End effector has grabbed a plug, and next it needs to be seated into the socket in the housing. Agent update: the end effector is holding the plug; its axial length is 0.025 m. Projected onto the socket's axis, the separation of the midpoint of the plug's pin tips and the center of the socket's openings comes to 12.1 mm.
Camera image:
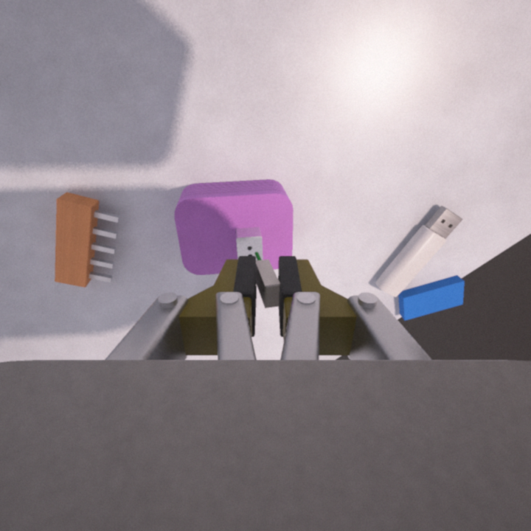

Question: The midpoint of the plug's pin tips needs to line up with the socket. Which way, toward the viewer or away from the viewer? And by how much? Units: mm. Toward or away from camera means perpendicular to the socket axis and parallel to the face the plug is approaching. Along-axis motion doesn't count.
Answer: Away, 3.9 mm
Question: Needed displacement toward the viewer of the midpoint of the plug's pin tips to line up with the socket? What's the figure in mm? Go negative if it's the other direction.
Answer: -3.9
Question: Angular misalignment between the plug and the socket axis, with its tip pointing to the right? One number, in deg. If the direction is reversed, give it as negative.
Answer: -6
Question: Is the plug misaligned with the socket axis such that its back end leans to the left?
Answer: No
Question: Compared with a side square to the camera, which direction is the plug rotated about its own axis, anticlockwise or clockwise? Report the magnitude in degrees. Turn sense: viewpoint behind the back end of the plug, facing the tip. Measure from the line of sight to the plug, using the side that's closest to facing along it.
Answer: Clockwise, 19 degrees
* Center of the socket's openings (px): (250, 252)
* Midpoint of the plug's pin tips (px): (256, 257)
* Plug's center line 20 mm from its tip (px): (269, 288)
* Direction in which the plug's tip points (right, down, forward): [-0.21, -0.48, 0.85]
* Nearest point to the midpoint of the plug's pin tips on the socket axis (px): (252, 267)
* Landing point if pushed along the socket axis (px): (254, 243)
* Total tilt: 6 degrees
